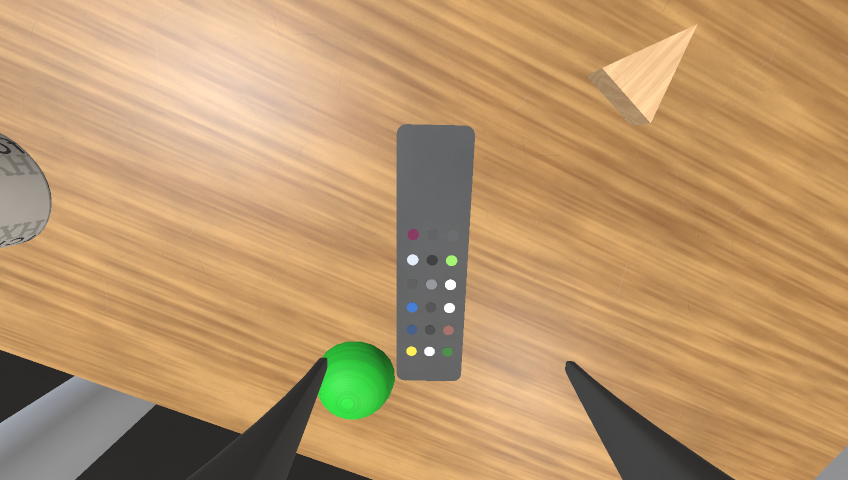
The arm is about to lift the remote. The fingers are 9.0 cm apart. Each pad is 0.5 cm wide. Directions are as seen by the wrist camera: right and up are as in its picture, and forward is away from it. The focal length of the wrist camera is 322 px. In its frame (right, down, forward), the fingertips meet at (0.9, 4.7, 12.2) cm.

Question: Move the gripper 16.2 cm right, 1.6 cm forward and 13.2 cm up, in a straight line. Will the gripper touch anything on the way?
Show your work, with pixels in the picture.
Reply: Path of the gripper's tip: (446, 364) to (822, 40)
Height above the table: 10.1 cm to 5.2 cm
Nothing is in the way.
Answer: No

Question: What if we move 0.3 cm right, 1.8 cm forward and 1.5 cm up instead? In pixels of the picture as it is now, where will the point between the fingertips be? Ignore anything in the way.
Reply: (450, 314)

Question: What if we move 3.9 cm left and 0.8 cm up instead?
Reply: (344, 343)

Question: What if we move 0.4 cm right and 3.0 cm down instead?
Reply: (457, 443)

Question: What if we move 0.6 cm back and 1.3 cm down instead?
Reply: (447, 408)

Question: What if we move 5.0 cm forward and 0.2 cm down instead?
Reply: (440, 332)

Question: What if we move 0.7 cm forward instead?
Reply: (445, 357)

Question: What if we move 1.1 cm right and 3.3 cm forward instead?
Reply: (464, 337)

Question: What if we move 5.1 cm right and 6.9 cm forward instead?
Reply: (524, 319)
